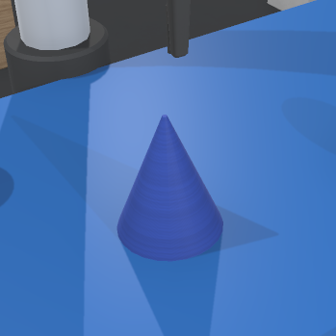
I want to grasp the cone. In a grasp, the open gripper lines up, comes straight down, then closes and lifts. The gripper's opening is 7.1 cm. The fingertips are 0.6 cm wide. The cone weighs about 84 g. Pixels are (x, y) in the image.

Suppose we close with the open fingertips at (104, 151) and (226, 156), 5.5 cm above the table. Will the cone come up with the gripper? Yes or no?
Yes
